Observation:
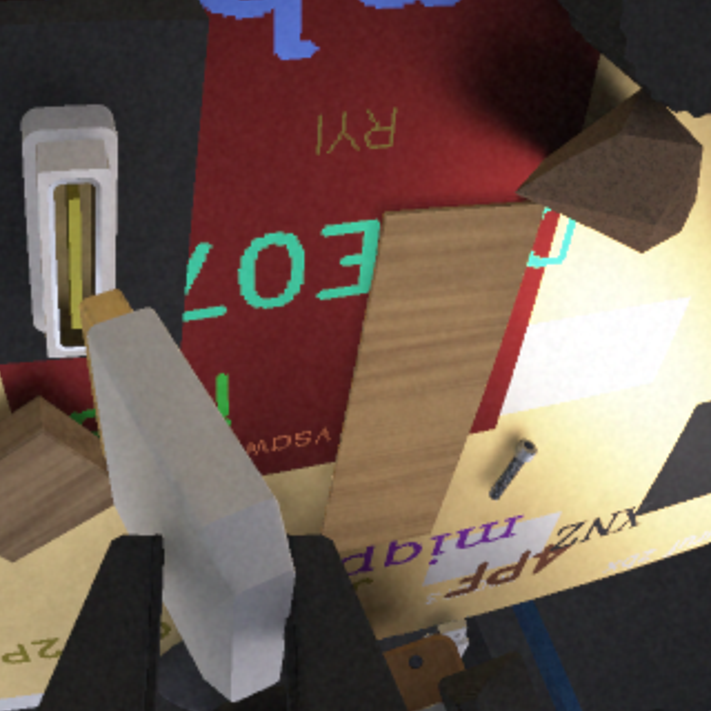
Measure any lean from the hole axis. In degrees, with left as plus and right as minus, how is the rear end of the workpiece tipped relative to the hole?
-14°
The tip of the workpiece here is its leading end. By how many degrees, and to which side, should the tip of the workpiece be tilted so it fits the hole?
14° to the right
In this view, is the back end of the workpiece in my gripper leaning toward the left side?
No
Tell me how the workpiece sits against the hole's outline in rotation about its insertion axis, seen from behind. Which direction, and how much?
Counterclockwise, 5 degrees
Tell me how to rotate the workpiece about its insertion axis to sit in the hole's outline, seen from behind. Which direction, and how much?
Clockwise, 5 degrees
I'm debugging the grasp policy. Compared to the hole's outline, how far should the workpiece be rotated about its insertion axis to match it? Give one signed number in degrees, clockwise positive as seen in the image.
5°
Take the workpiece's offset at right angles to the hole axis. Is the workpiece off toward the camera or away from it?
away
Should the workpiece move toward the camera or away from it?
toward
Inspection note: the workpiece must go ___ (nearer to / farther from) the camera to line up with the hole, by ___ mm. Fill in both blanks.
Nearer to, 3.1 mm
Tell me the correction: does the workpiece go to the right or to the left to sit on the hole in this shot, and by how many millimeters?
To the left, 2.6 millimeters
